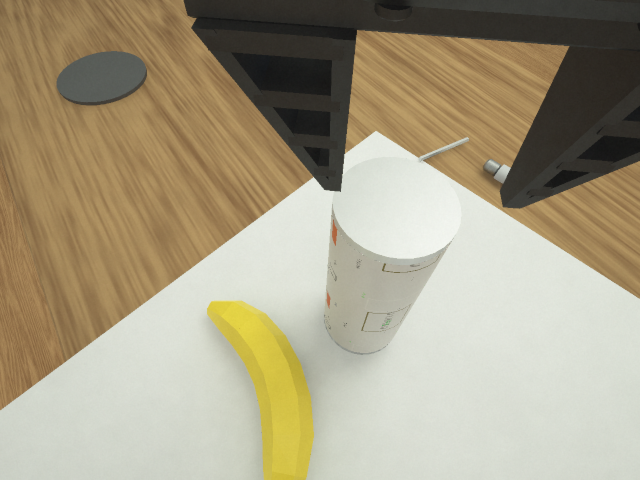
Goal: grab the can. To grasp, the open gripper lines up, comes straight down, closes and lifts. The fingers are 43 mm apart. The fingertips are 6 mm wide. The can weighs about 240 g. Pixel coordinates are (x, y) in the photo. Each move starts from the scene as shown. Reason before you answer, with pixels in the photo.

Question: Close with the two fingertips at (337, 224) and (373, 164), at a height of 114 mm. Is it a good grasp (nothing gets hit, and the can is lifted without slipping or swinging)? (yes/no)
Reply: Way in: a finger hits the can at (345, 200).
Answer: no

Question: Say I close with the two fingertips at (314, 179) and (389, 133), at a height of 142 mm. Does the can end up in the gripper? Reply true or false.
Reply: Way in: clear.
Between the pads: nothing. They close 8 mm short of it.
Answer: false
